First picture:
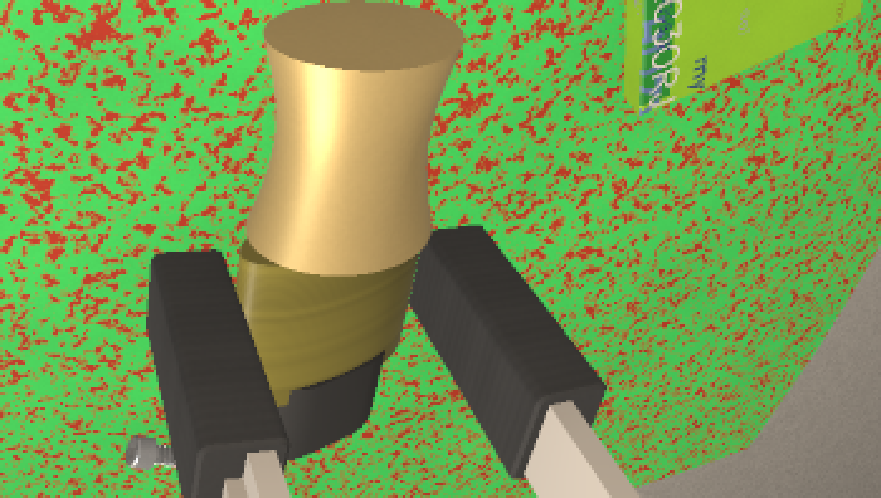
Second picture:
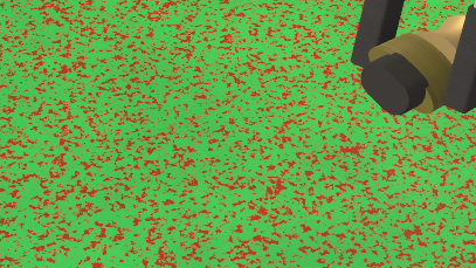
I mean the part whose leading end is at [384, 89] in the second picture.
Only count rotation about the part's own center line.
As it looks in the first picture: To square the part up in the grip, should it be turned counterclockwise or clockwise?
Clockwise
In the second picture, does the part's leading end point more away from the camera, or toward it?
Toward
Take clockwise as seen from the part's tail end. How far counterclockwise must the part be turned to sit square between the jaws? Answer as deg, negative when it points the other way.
-22
